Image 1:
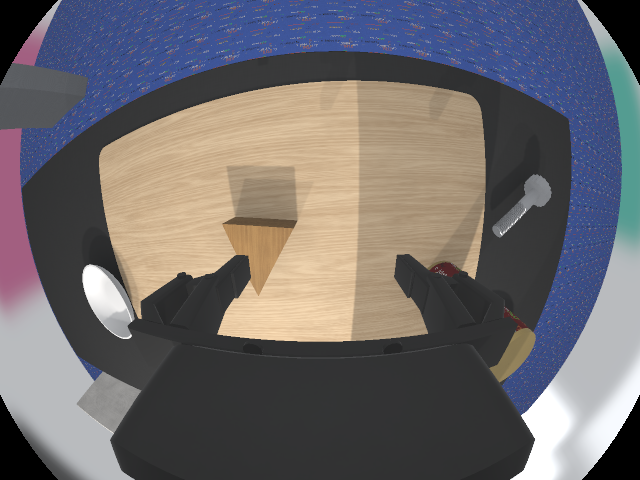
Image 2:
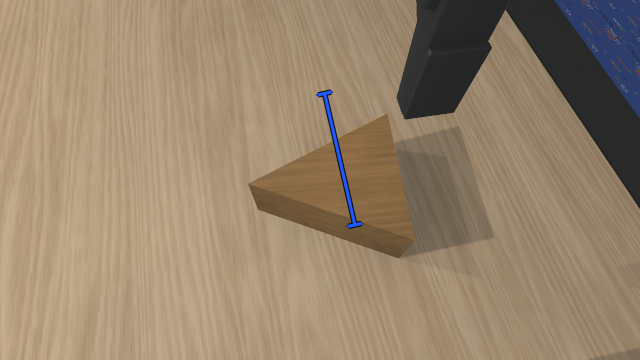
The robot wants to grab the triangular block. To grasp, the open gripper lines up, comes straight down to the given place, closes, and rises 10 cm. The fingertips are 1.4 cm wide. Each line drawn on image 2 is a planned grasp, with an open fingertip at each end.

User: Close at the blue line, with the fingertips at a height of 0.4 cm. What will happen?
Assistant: A finger hits the triangular block on the way in.
